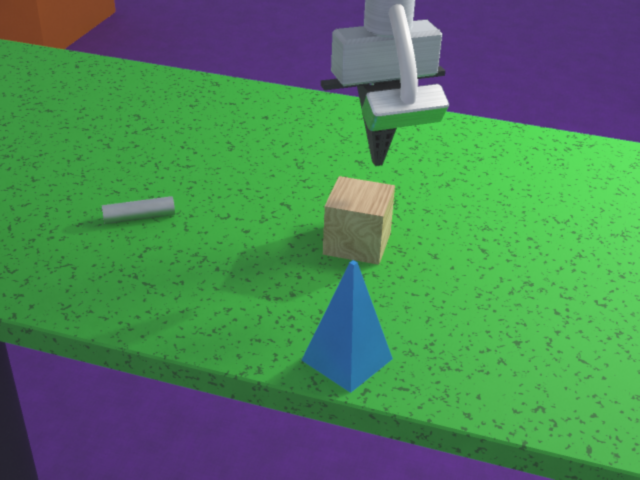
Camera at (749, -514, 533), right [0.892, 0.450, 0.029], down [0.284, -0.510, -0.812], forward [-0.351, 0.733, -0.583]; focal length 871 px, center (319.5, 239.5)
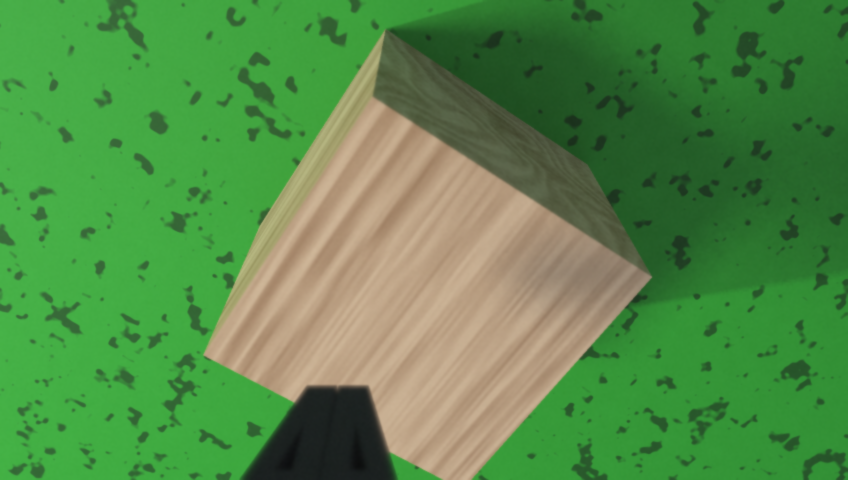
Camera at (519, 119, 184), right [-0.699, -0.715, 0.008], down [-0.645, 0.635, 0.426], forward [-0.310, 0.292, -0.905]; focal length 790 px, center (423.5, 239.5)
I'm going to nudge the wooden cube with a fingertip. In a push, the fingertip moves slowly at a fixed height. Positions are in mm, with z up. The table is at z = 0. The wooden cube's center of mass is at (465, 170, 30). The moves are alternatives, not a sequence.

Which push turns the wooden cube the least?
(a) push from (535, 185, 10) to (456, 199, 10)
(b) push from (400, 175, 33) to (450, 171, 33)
(b)

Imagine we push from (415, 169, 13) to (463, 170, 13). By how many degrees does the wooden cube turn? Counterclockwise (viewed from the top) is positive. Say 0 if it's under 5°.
0

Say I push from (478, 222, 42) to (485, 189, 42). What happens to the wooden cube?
It slides, and turns clockwise by about 20° (seen from above).

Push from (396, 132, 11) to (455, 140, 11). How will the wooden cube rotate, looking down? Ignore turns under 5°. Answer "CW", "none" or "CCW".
CCW

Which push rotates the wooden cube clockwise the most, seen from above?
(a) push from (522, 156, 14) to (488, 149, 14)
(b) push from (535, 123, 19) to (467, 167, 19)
(a)
